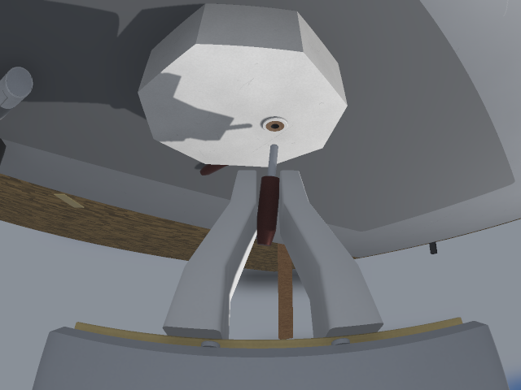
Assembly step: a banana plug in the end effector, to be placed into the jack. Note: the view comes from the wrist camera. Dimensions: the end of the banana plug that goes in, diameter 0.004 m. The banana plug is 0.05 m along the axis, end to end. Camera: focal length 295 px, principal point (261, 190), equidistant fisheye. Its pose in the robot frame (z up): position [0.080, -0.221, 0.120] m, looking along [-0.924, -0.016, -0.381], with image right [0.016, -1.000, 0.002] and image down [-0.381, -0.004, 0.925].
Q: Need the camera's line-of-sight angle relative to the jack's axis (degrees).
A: 55°
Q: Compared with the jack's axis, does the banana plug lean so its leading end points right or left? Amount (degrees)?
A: right, 7°
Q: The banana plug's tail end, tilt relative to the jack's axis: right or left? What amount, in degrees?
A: left, 7°
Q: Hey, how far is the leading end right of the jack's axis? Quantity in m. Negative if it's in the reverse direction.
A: -0.0006
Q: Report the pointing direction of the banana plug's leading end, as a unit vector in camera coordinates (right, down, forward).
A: [0.11, -0.95, 0.28]
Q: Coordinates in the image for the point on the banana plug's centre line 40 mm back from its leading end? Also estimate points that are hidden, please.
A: (266, 224)
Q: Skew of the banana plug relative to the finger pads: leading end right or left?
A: right
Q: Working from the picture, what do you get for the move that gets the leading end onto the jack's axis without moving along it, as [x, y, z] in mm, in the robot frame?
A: [0.3, -0.6, 0.0]
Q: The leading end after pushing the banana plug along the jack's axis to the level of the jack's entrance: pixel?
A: (273, 126)
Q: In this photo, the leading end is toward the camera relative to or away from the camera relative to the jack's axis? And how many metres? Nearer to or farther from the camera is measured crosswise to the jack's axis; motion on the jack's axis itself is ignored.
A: away, 0.0002 m
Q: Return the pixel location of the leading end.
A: (274, 145)
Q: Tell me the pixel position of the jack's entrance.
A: (275, 126)
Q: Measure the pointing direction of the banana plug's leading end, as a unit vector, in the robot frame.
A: [0.11, -0.11, -0.99]
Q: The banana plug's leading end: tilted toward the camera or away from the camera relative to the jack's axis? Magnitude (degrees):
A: toward, 6°
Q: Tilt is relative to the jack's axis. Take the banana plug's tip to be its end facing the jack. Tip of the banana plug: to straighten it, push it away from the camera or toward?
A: Away
